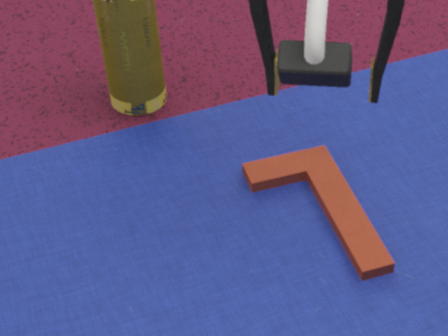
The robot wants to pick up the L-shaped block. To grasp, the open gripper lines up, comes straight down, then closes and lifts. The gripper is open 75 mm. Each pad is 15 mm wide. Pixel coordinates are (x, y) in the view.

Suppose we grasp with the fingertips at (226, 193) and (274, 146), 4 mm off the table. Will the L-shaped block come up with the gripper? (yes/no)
no
